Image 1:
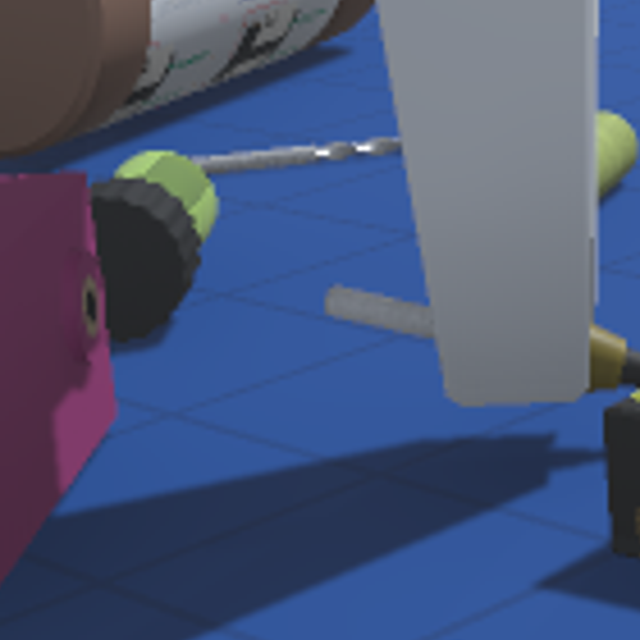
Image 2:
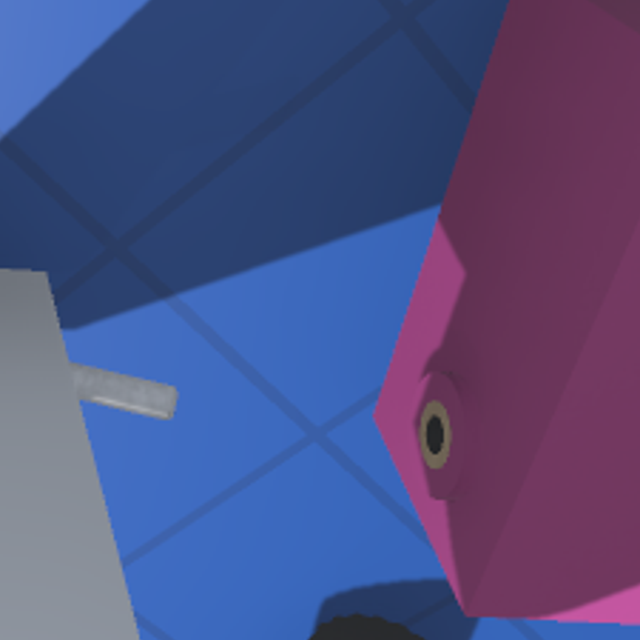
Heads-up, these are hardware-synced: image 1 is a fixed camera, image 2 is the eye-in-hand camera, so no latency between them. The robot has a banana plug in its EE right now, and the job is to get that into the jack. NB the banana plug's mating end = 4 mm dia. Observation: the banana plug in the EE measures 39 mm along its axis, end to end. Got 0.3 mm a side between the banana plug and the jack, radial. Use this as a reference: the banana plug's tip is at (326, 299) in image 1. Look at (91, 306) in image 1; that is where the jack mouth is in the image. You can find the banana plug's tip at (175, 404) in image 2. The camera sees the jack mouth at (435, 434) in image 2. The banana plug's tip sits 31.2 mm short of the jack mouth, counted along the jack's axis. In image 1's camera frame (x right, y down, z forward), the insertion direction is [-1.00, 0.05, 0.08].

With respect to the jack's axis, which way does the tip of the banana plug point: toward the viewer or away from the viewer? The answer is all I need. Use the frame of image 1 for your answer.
toward
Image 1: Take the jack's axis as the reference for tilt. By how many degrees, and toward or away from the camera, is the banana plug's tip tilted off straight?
4 degrees, toward the camera.
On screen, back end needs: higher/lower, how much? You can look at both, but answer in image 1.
Higher, 16°
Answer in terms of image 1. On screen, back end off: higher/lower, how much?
Lower, 16°
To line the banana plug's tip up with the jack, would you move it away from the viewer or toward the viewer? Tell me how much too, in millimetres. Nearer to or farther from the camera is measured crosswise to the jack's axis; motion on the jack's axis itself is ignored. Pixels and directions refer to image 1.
2 mm away
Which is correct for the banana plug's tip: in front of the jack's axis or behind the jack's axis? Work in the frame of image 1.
in front
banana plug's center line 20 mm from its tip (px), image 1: (478, 333)
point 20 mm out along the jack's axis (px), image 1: (242, 298)
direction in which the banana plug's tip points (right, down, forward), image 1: [-0.98, -0.22, -0.01]
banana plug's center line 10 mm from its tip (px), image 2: (91, 384)
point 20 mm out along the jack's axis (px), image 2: (267, 425)
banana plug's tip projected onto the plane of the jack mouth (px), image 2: (440, 420)
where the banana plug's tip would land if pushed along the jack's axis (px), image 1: (87, 311)
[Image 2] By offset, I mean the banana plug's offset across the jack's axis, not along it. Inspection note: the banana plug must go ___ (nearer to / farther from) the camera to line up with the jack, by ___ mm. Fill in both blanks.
Farther from, 1 mm
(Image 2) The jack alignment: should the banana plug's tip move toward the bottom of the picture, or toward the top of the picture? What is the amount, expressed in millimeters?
2 mm down
